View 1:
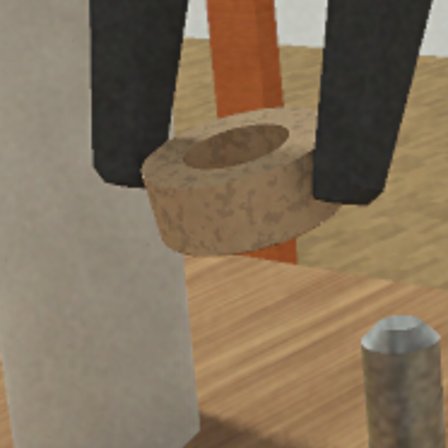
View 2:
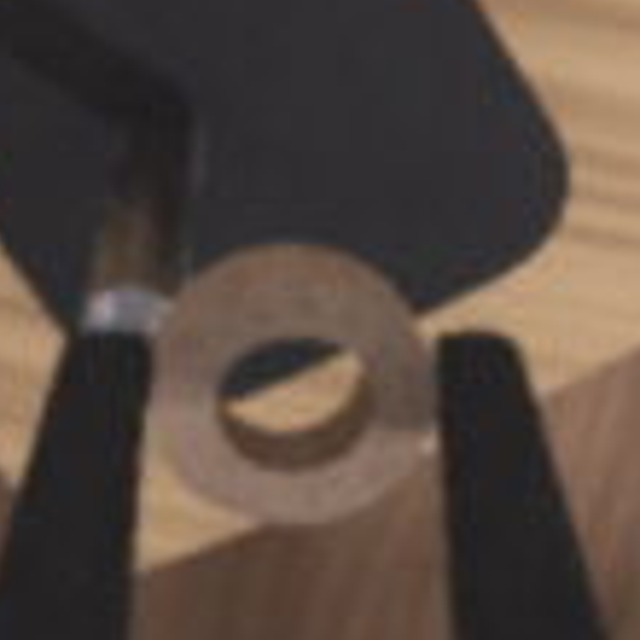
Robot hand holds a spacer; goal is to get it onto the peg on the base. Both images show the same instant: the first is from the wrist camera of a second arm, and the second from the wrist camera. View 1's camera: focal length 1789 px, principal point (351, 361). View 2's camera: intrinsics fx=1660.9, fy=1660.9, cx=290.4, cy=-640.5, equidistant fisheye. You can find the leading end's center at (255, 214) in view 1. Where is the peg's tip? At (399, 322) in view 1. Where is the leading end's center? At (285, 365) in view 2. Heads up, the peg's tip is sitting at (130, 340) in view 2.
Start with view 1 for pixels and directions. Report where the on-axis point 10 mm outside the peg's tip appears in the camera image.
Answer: (391, 216)

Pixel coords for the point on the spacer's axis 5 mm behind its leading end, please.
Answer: (240, 162)

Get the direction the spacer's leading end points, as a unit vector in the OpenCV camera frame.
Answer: [0.23, 0.86, 0.45]

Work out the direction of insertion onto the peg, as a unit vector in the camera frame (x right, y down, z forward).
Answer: [0.07, 0.93, 0.35]

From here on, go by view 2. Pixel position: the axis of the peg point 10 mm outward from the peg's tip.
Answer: (117, 417)

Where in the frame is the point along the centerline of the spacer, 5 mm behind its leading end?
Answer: (292, 395)

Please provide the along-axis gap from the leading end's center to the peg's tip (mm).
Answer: 11.0 mm

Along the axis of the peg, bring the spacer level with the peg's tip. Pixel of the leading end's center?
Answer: (285, 281)

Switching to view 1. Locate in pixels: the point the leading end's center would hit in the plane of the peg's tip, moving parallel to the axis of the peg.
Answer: (266, 330)

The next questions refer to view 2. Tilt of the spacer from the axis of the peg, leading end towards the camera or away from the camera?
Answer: Away

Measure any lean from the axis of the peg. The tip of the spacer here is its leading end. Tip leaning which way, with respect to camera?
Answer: Away from the camera.

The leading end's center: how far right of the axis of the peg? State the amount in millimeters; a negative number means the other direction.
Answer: 10.4

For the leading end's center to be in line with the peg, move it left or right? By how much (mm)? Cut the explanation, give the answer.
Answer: Left, 10.4 mm

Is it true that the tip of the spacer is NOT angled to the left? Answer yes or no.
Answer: no

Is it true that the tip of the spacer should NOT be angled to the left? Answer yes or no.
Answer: yes

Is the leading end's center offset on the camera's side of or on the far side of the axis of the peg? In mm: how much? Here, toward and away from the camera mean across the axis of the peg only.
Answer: Camera's side, 6.2 mm

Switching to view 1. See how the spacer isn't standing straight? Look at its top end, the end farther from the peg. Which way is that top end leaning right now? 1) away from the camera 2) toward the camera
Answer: 2
